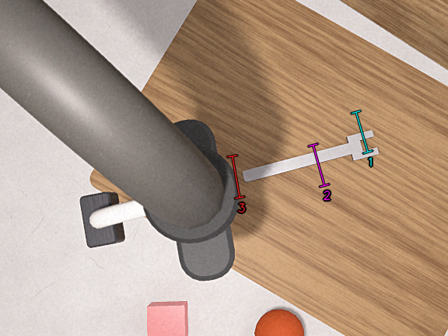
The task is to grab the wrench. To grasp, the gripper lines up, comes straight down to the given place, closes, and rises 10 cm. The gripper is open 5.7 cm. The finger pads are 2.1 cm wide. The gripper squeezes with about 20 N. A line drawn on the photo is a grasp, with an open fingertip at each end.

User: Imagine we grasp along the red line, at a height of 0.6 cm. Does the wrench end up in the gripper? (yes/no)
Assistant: no
